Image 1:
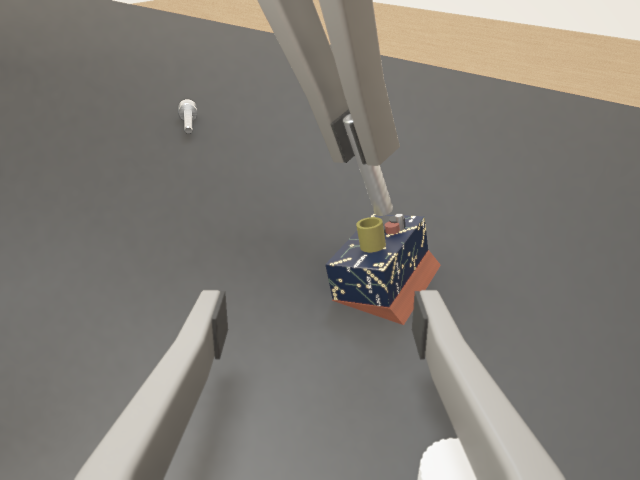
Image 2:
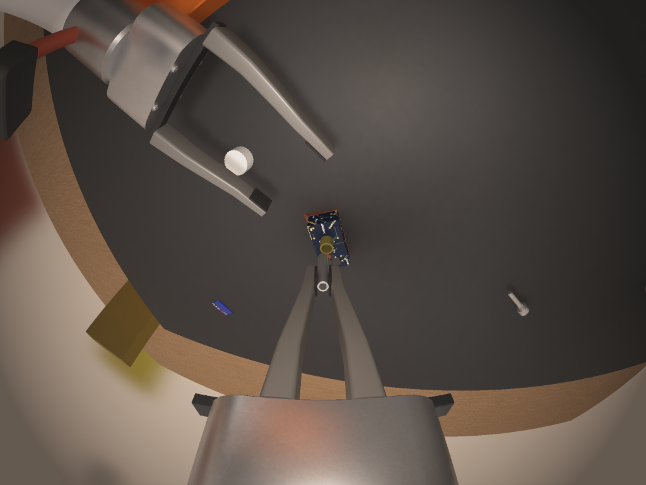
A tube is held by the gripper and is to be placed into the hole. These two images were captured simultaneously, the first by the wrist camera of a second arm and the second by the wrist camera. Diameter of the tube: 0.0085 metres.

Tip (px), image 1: [383, 210]
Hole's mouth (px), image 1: [369, 222]
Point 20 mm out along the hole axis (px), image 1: [362, 180]
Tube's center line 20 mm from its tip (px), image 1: [371, 171]
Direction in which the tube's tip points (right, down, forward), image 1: [0.33, 0.79, 0.52]
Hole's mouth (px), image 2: [326, 248]
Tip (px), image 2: [323, 257]
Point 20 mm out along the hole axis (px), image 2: [326, 263]
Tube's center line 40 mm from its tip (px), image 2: [323, 282]
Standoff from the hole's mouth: 0.003 m
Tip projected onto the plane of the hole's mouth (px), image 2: [323, 255]
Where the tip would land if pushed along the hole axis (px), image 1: [384, 217]
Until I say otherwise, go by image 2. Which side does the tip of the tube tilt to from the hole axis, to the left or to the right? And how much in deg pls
Left, 1°
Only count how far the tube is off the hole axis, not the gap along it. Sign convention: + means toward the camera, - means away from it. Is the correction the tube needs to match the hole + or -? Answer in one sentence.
The correction is +.
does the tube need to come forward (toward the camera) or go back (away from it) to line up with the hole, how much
forward, 7 mm
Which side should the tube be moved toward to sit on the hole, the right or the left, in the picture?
right
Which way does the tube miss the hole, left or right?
left
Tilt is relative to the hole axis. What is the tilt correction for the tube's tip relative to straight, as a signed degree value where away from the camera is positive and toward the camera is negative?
-11°
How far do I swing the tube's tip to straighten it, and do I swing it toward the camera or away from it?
11°, toward the camera
